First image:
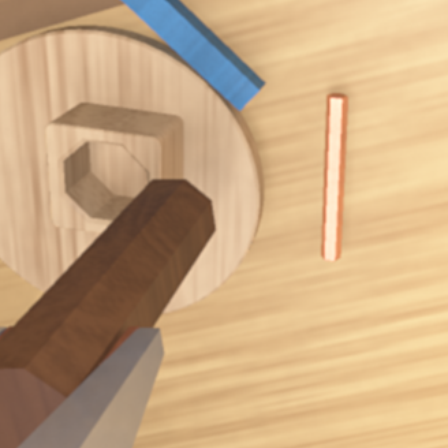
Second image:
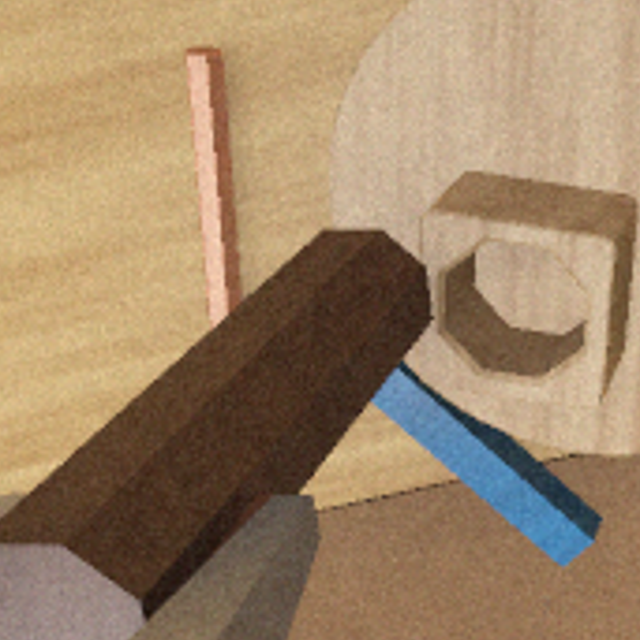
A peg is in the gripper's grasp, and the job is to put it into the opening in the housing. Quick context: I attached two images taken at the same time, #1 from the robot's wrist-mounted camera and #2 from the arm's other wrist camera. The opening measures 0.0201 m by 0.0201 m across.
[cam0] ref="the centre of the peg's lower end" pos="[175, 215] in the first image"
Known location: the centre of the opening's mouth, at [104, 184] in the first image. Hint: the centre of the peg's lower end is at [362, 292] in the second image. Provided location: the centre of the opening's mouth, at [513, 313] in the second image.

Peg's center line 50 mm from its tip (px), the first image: [94, 318]
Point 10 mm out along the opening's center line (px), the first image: [88, 199]
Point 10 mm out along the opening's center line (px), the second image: [495, 341]
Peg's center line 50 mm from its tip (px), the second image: [203, 465]
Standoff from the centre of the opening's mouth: 6.8 mm
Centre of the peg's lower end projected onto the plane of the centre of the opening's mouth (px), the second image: [379, 275]
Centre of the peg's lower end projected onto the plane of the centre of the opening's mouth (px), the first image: [183, 205]

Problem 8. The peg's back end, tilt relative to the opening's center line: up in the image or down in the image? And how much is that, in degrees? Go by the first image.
0°

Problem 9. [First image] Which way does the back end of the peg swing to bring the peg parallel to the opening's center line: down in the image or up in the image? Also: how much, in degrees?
0°

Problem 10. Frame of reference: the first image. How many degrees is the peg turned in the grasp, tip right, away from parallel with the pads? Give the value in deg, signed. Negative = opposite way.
-1

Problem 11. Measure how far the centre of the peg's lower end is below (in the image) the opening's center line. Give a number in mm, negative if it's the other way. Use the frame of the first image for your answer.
+5.4

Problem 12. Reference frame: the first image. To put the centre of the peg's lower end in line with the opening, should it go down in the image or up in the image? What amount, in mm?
Up, 5.4 mm
